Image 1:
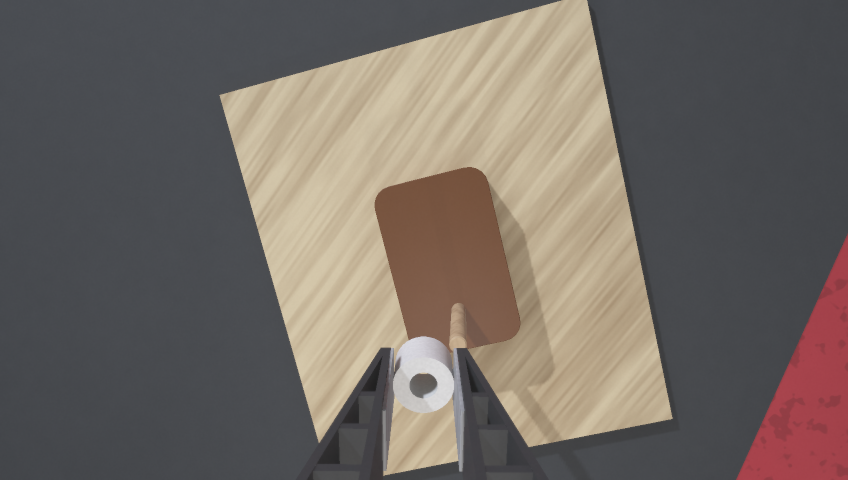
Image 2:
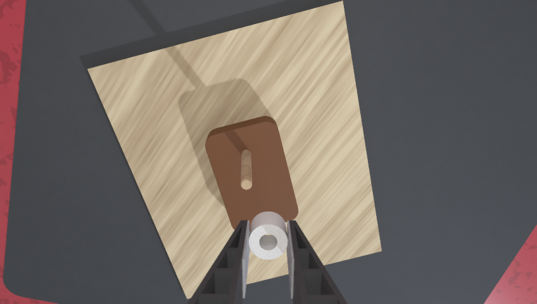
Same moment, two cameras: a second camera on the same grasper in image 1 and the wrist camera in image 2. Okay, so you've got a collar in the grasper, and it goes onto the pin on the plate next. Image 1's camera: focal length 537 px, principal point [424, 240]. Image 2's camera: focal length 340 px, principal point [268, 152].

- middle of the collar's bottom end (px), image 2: [268, 227]
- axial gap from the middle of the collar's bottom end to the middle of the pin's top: 32.2 mm
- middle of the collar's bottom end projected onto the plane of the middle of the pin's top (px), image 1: [430, 328]
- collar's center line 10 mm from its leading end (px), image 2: [268, 238]
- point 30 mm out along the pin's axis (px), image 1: [457, 379]
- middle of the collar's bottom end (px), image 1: [423, 362]
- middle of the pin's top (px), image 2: [246, 184]
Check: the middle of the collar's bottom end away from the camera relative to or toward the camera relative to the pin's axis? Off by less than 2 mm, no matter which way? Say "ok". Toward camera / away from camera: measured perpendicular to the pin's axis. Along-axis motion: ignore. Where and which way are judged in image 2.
away
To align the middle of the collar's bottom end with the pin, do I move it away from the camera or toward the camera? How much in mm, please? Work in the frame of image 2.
toward, 6.1 mm
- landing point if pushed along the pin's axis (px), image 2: [264, 194]
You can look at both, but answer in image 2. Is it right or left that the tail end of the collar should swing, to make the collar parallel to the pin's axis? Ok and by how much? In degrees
right, 3.5 deg
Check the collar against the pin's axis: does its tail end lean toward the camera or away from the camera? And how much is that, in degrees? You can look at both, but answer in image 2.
toward, 6.5 deg
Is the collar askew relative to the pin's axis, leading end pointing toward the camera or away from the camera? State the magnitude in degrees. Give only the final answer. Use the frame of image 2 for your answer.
away, 6.5 deg
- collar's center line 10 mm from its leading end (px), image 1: [423, 379]
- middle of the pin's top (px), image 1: [458, 345]
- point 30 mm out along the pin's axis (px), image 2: [246, 214]
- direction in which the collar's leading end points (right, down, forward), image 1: [0.00, -0.24, 0.97]
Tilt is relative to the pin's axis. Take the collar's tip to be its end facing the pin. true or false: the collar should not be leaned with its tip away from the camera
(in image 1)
false
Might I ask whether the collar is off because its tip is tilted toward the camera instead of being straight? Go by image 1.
Yes
